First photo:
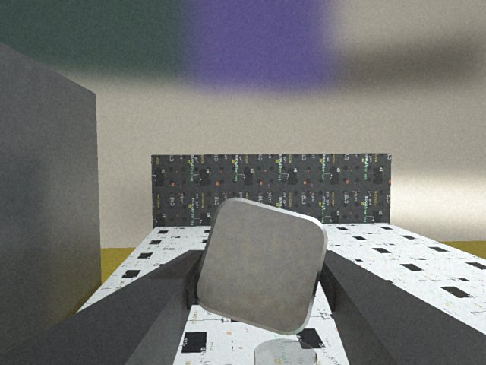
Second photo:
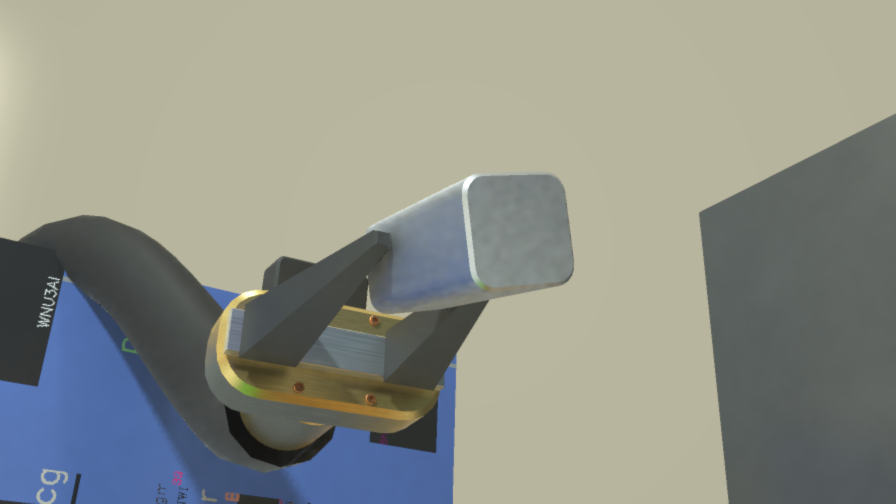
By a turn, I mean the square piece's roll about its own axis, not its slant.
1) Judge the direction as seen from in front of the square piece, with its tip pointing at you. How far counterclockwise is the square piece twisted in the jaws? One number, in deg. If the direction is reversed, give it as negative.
16
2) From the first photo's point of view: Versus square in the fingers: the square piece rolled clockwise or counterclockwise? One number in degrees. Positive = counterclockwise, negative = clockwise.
-16
